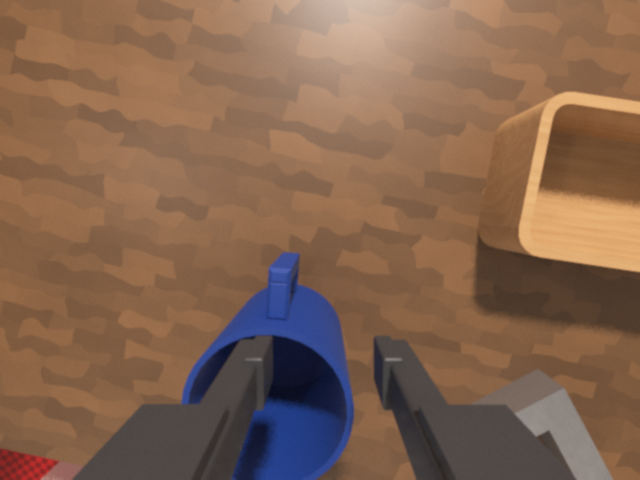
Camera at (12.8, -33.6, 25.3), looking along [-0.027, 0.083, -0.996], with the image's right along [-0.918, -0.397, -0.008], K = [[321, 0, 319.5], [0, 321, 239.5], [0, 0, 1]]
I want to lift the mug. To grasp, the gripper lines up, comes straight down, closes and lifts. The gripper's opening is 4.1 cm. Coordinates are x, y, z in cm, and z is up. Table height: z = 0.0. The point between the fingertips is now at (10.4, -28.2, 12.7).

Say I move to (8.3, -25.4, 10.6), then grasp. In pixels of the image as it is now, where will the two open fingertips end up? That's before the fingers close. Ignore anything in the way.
(298, 405) and (383, 405)

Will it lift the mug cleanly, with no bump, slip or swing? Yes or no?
No
